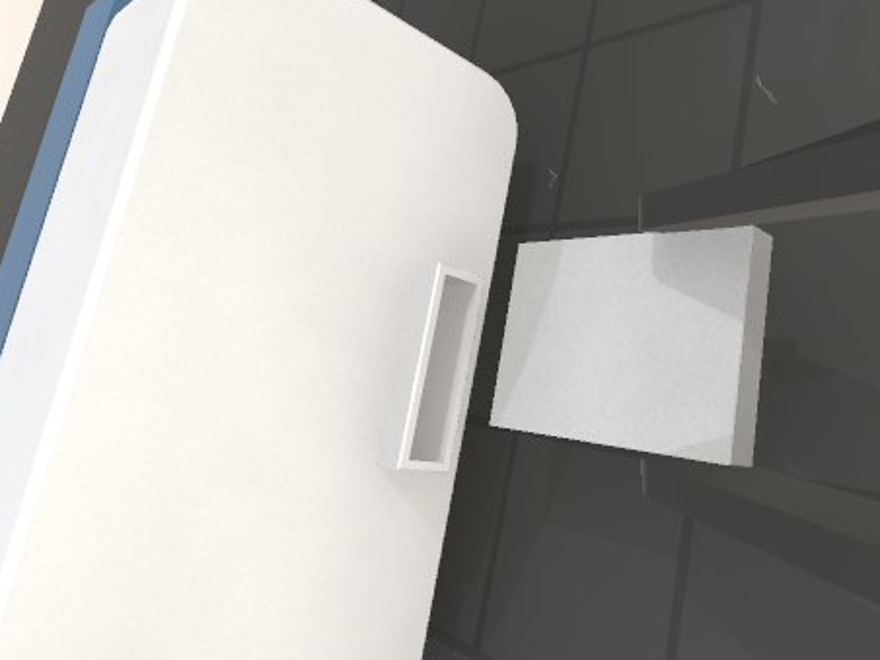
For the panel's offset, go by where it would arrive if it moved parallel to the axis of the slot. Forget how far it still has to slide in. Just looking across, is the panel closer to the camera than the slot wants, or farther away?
farther away
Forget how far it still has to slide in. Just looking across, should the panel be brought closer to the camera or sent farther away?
closer
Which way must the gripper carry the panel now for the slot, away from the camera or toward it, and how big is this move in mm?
Toward the camera, 5 mm.
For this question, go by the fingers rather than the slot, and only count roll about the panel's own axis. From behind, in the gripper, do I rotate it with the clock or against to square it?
against
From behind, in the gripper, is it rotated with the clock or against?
with
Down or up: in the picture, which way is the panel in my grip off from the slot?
up
